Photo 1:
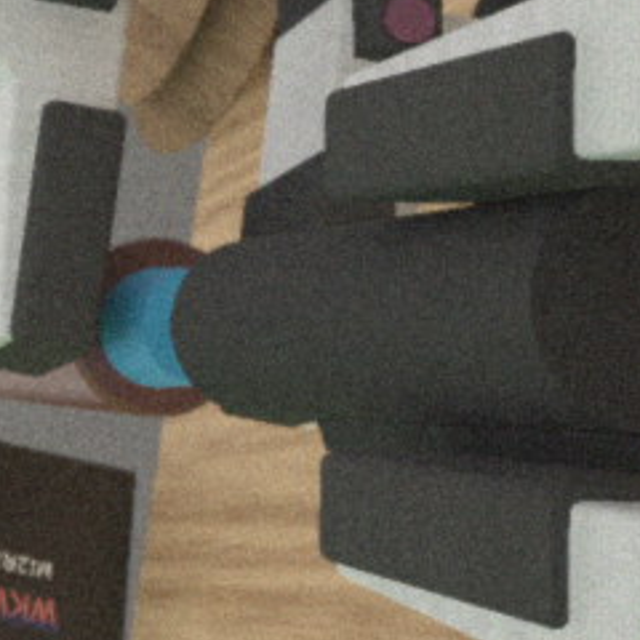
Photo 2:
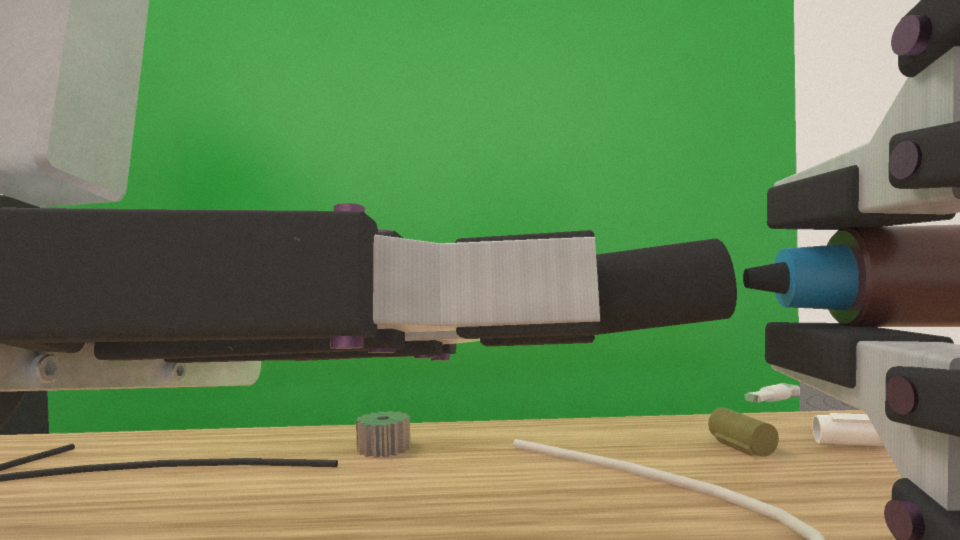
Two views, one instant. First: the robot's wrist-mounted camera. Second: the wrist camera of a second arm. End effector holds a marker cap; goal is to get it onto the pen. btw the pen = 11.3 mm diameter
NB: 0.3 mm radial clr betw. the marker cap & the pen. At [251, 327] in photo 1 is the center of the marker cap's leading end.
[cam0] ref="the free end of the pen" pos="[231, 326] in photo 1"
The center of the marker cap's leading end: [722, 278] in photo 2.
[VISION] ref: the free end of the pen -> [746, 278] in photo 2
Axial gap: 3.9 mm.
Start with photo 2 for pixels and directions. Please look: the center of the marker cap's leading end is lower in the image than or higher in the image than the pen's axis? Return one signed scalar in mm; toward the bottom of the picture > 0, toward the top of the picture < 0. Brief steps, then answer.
Leading end at [722, 278], pen at [746, 278]
Gap along the axis ≈ 3.9 mm
Pushed straight on, it lands at [745, 278]
Its miss has a component of 0.3 px toward the top of the picture
Scale that way ≈ 5.7 px/mm
Offset = 0.3 / 5.7 = 0.1 mm
So: -0.1

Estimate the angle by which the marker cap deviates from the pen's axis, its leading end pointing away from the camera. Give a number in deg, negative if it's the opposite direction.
+3

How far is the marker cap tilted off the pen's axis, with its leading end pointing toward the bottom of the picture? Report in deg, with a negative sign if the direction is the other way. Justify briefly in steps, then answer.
Leading end at [722, 278]
20 mm back along its center line: [608, 293]
If it were straight, that would be at [606, 279]
The difference has a component of 13.2 px toward the bottom of the picture
At about 5.54 px/mm, that's 13.2 / 5.54 = 2.4 mm
Its rear end leans asin(2.4 / 20) = 7° that way, so its leading end points toward the top of the picture
So: -7

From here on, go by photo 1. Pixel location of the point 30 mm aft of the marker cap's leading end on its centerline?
[526, 312]

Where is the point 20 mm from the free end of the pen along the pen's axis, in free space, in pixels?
[354, 323]

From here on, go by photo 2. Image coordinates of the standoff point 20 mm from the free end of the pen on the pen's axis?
[628, 279]

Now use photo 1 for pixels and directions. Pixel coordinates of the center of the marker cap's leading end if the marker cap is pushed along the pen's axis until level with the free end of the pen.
[230, 327]

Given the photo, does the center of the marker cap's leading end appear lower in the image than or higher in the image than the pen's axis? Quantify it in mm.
lower, 0.1 mm
